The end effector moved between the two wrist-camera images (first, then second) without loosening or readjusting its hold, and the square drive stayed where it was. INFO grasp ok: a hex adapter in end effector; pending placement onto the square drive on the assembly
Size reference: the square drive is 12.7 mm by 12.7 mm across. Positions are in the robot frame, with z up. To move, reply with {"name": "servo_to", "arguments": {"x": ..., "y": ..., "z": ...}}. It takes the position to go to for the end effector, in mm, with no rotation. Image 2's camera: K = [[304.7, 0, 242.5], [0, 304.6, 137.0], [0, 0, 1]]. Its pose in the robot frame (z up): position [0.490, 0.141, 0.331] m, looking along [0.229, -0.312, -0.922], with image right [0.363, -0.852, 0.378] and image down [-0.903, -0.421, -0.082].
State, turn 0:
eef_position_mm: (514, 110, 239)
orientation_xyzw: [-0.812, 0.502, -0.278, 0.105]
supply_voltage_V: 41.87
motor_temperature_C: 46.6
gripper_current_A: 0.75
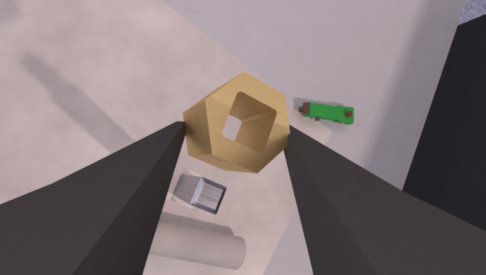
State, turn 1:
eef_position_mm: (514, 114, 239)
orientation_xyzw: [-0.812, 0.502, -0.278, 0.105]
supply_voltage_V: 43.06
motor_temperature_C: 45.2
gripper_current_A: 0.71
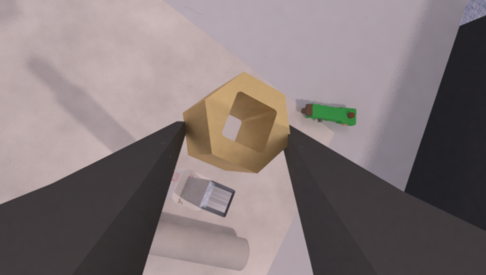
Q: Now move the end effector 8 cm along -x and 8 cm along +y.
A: {"name": "servo_to", "arguments": {"x": 434, "y": 194, "z": 239}}

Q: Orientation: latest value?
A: [-0.812, 0.502, -0.278, 0.105]

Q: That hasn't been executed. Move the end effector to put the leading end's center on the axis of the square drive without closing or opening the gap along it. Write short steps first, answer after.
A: Now at (514, 114, 239)
Move by (-21, -19, 0)
x: 514 - 21 = 493
y: 114 - 19 = 95
z: 239 + 0 = 239
Final answer: {"name": "servo_to", "arguments": {"x": 493, "y": 95, "z": 239}}
